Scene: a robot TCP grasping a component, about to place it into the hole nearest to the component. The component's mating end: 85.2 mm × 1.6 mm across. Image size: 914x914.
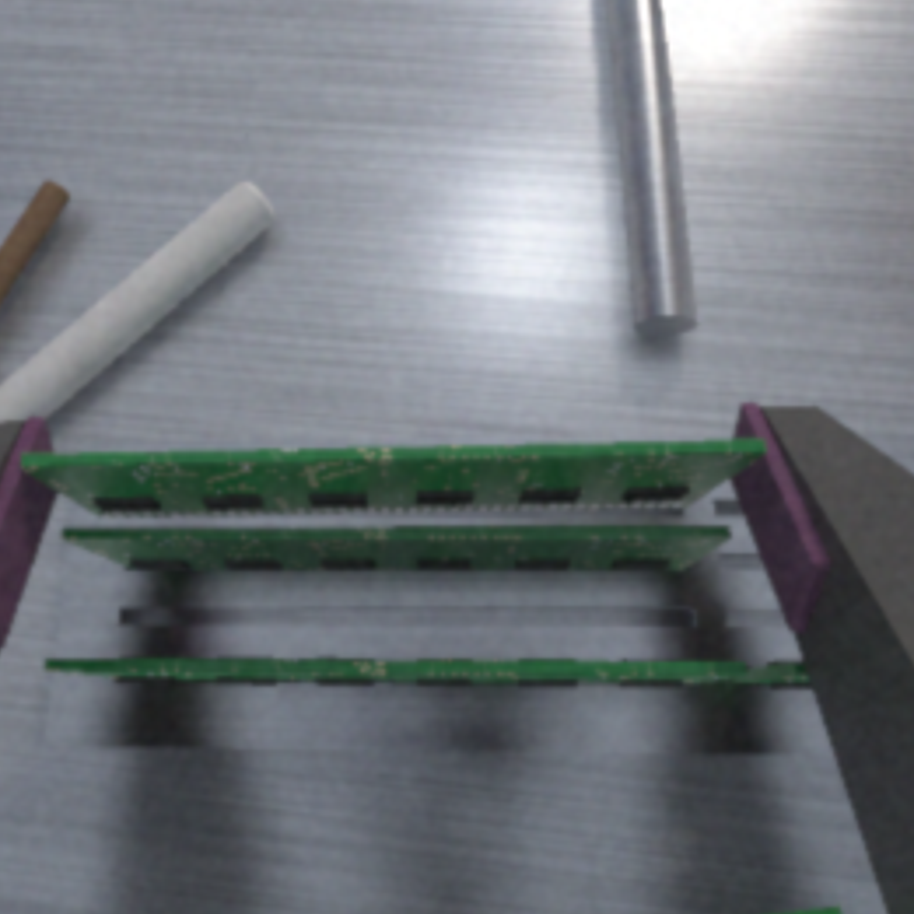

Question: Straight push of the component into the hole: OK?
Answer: Not yet. Swing the component's tail end 4° left, pivoting on its lower end. Move the component 1.6 mm up in the image. Then guide it straight in.
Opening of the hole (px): (402, 509)
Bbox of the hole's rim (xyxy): [135, 499, 678, 518]
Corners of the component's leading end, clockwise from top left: (115, 507), (672, 496), (674, 507), (114, 518)
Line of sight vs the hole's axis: 11°
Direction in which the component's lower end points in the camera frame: [0.00, 0.37, 0.93]
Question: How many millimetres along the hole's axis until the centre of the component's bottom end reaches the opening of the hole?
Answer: Hard to tell when looking along the axis: roughly 5 to 21 mm. A side view would settle it.
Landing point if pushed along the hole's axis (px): (399, 519)
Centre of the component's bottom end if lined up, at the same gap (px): (398, 496)
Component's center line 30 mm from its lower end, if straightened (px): (377, 459)
